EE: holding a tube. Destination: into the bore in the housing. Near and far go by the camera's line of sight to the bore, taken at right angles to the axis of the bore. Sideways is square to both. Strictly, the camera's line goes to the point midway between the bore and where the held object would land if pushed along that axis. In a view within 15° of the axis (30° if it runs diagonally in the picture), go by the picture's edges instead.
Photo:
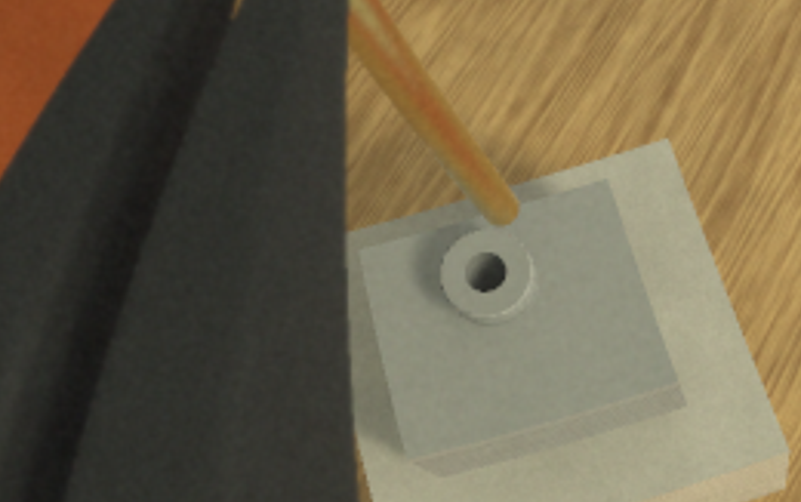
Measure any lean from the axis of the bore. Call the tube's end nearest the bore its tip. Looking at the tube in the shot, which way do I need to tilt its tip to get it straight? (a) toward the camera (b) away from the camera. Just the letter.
b
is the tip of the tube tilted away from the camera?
no
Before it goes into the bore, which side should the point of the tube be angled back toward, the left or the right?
It should be angled back toward the left.
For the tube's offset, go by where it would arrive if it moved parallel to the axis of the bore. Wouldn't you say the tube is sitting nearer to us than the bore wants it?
Yes
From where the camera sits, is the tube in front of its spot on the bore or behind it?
in front
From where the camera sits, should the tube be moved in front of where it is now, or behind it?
behind
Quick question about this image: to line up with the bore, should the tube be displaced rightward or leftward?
It should be displaced leftward.
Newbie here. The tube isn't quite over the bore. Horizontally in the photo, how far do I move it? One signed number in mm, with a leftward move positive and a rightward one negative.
+9.8 mm
